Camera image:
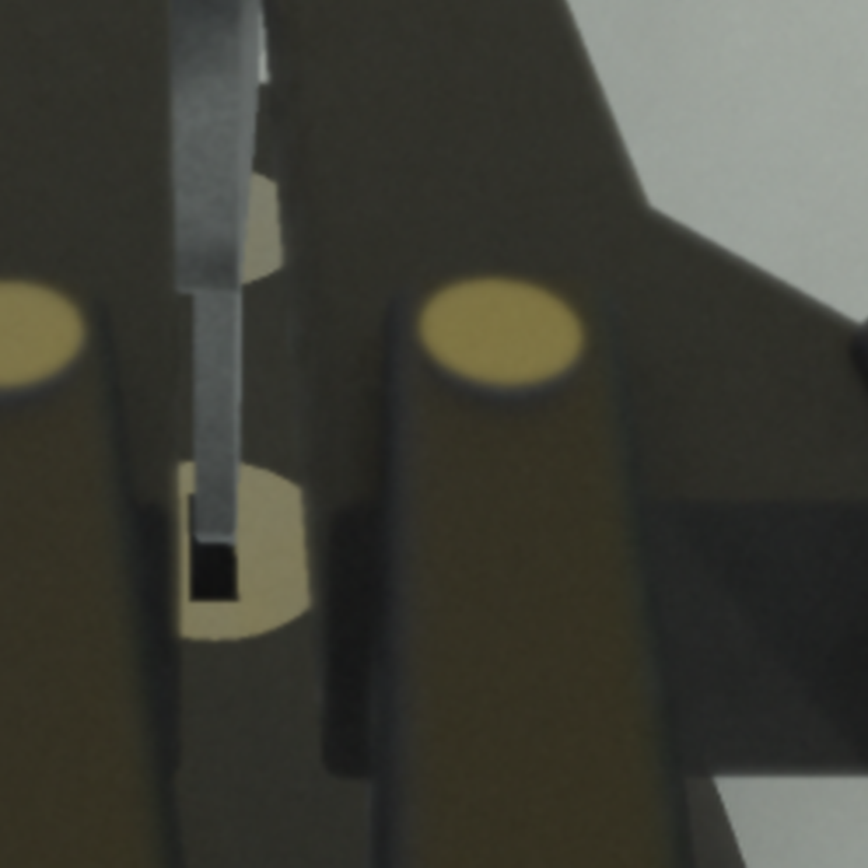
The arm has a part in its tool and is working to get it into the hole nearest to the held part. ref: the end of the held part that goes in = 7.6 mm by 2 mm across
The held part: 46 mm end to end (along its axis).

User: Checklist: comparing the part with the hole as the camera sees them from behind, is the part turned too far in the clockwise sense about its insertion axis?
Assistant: Yes
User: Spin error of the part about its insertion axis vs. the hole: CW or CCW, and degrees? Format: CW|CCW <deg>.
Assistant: CW 5
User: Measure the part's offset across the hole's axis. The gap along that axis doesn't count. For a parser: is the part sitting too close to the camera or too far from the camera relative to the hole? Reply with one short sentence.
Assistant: It is too close to the camera.
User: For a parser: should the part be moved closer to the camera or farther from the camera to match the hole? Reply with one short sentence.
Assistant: It should be moved farther from the camera.
